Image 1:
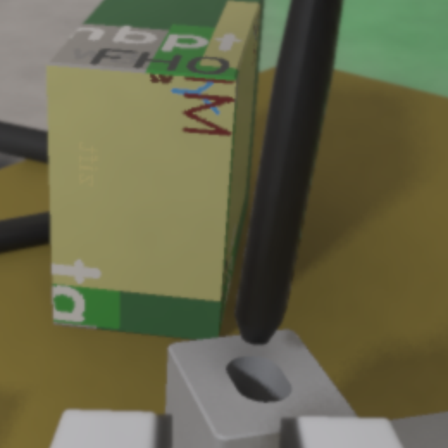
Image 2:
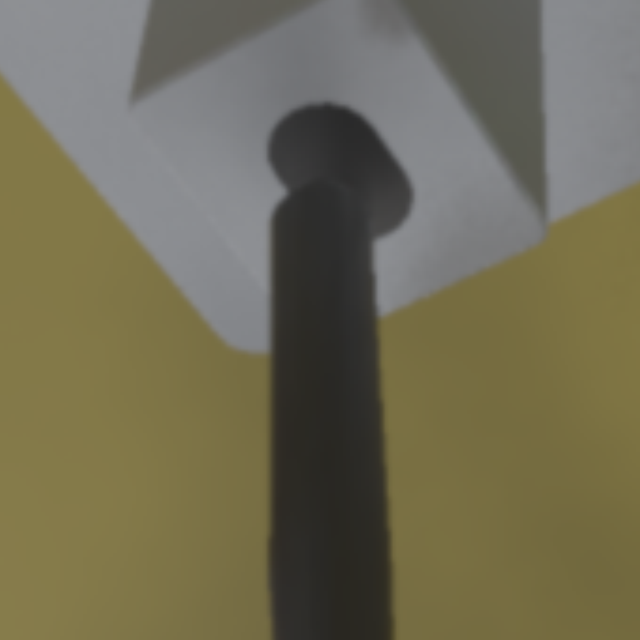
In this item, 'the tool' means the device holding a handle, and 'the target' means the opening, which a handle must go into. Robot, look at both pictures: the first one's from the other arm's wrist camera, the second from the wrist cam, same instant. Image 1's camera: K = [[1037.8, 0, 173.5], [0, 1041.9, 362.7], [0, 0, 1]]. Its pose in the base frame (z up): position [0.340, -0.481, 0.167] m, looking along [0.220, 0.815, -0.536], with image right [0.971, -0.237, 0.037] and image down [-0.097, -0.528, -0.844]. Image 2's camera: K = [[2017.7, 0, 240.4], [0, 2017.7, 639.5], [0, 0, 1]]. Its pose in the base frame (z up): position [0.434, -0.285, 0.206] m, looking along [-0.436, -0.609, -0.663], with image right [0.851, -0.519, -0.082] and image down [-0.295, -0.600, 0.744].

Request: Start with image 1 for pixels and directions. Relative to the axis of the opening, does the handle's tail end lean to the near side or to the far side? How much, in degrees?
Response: Far side, 1 degree

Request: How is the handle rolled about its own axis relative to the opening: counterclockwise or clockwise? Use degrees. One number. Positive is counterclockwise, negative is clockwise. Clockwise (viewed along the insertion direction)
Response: -30

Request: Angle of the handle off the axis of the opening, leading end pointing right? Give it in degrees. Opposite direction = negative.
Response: -4

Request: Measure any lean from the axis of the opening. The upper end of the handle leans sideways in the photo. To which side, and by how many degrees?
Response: Right, 4°

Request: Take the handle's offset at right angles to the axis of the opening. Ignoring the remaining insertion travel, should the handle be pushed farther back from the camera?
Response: No.

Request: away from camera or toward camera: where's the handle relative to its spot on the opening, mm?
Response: away from camera, 1.2 mm

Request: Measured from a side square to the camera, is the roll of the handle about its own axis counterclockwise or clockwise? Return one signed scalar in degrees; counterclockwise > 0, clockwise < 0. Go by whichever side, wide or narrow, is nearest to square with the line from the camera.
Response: -5

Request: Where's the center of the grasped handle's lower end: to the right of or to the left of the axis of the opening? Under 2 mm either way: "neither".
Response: neither
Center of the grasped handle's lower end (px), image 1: [256, 333]
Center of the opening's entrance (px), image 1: [258, 378]
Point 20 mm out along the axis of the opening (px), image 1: [270, 258]
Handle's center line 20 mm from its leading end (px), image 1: [279, 207]
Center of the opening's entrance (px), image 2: [340, 174]
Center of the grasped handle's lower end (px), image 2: [320, 220]
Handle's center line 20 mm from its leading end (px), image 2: [326, 403]
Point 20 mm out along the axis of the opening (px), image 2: [326, 353]
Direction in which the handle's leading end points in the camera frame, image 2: [0.01, -0.72, 0.69]
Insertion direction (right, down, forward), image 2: [0.08, -0.74, 0.66]
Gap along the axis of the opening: 7.0 mm
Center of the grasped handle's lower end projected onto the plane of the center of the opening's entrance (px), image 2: [326, 162]
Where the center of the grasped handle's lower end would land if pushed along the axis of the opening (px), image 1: [253, 373]
